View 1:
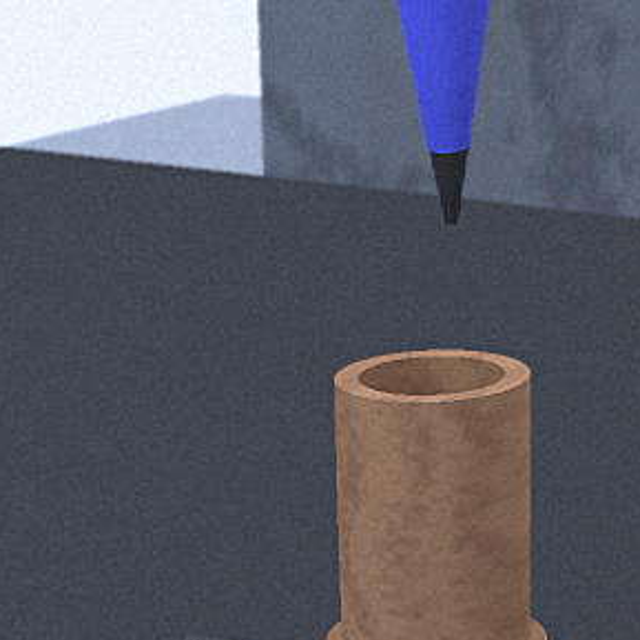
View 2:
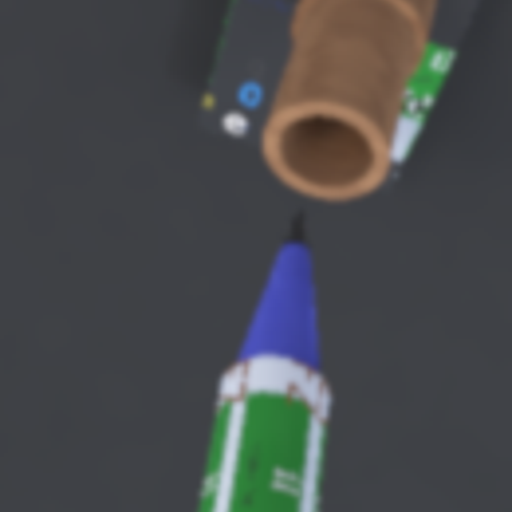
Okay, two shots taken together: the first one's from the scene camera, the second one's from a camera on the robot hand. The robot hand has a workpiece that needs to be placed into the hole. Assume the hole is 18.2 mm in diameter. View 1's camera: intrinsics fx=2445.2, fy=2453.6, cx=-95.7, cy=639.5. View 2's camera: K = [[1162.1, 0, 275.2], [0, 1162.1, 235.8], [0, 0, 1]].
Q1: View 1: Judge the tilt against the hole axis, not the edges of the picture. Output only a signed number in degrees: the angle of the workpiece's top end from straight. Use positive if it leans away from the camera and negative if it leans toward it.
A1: -6

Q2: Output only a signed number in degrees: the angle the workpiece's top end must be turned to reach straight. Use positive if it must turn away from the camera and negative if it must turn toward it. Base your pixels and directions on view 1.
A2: 6

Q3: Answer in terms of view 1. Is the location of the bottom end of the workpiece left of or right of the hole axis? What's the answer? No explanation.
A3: right

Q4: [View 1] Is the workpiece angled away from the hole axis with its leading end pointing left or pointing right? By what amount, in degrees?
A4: right, 1 degree

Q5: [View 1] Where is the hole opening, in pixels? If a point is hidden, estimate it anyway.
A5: (431, 375)

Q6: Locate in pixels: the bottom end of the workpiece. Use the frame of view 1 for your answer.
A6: (451, 222)

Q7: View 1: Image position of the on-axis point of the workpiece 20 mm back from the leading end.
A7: (446, 60)

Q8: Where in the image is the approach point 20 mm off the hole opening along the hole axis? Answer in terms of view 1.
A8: (428, 216)

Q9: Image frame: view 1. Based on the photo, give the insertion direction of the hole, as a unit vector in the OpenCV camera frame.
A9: [0.09, 0.93, 0.36]

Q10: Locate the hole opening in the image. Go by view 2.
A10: (325, 152)

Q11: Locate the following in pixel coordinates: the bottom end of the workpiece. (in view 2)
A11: (300, 213)

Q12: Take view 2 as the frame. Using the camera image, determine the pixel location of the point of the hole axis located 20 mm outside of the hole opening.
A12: (304, 228)

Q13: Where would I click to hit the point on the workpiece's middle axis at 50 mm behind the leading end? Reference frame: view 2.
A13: (266, 457)

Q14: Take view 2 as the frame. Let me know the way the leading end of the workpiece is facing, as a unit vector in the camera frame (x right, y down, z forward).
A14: [0.12, -0.72, 0.68]

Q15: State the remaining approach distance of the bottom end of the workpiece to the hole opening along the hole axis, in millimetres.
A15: 19 mm

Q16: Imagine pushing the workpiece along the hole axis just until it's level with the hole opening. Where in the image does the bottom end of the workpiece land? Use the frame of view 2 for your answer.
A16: (321, 141)

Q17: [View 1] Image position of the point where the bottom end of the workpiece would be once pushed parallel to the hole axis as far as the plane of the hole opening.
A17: (453, 374)
